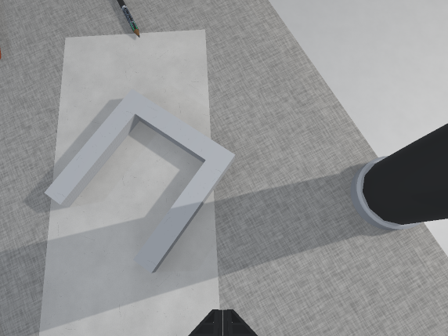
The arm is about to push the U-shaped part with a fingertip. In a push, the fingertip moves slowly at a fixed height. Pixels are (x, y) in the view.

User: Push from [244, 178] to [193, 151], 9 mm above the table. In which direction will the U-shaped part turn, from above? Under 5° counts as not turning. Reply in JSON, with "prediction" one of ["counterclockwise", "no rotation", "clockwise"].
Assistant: {"prediction": "counterclockwise"}
